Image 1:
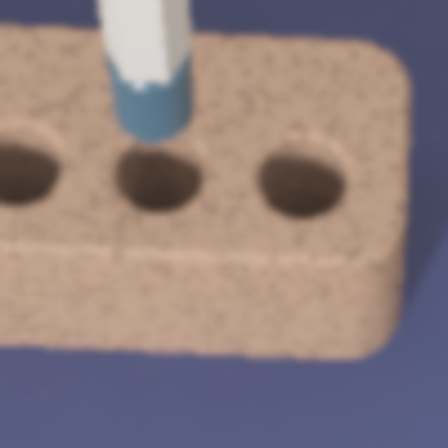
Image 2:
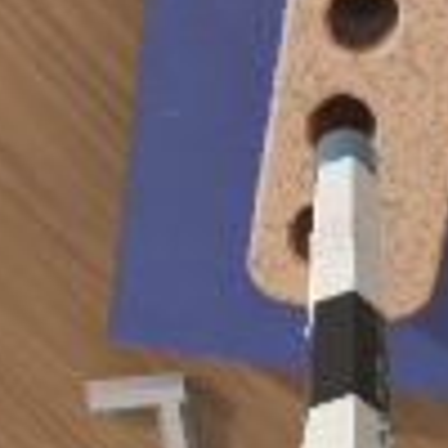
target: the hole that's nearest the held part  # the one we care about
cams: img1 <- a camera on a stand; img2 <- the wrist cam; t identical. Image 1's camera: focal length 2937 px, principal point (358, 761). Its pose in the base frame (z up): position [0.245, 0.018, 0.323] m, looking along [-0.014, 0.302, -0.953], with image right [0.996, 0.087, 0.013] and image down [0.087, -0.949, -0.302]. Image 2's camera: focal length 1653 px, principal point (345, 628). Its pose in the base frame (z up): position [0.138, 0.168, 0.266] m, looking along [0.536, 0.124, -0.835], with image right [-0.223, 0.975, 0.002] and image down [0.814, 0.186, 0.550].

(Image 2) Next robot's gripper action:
It's lined up and straight, so push it straight in.
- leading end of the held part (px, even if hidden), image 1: (154, 110)
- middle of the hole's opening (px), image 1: (159, 169)
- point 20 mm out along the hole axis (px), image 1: (150, 80)
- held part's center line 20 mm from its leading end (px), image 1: (145, 14)
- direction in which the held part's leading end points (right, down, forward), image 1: [-0.01, 0.30, 0.95]
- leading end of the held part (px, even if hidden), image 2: (345, 158)
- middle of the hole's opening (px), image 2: (342, 131)
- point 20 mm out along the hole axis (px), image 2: (342, 173)
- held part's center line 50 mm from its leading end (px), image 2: (345, 289)
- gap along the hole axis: 13 mm
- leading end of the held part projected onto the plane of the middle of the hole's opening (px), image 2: (345, 132)
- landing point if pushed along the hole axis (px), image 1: (160, 166)
